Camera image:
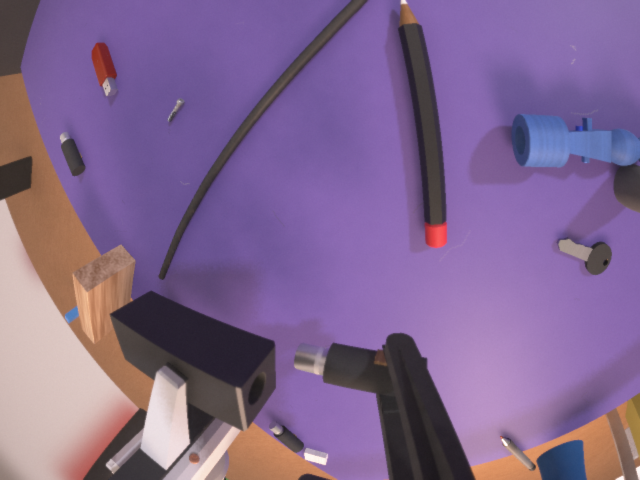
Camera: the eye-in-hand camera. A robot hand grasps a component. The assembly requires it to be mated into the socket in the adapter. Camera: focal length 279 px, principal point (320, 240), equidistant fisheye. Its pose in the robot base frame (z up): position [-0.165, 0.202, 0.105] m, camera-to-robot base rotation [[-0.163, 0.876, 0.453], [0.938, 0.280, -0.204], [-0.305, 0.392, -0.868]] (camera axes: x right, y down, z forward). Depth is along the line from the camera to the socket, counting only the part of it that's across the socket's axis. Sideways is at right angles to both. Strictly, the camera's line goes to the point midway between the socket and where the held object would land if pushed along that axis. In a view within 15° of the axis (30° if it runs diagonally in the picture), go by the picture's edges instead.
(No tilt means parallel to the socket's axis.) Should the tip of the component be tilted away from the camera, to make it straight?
No

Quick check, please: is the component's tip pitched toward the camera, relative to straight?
No

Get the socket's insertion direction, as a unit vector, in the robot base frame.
[0.12, -0.99, -0.03]

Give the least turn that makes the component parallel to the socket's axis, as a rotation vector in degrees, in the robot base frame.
[1, 0, -4]

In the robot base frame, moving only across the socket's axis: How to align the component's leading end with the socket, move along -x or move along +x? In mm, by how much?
-x, 8 mm

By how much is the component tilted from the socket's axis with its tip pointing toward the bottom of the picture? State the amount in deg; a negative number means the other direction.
3

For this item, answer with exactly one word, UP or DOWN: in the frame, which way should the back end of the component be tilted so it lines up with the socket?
DOWN

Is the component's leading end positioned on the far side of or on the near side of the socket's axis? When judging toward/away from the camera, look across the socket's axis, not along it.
Far side

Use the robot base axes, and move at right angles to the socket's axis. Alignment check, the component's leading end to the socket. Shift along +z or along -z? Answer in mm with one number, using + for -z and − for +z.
-25
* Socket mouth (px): (257, 388)
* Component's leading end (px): (299, 355)
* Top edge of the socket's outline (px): (263, 373)
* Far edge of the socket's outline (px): (263, 389)
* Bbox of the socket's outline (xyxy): [248, 372, 265, 404]
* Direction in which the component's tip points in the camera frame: [-0.95, -0.11, 0.30]
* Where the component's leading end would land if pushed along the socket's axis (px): (291, 353)
